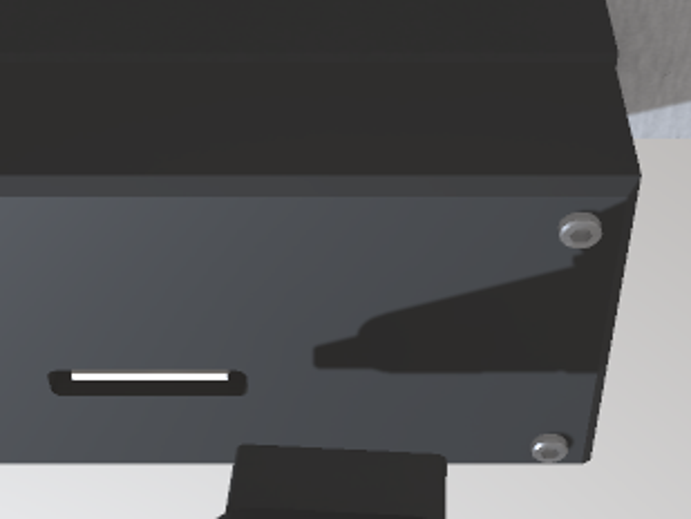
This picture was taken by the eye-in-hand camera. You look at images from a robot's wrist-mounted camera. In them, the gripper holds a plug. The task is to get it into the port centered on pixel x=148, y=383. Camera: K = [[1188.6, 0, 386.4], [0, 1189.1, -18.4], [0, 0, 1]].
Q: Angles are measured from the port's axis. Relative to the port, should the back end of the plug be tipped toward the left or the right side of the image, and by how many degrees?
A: Toward the right side, 3 degrees

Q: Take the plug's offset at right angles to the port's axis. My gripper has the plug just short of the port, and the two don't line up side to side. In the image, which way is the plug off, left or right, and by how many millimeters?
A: Right, 20.8 mm

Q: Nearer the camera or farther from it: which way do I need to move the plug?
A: Farther from it.

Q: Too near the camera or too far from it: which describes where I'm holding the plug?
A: Too near the camera.
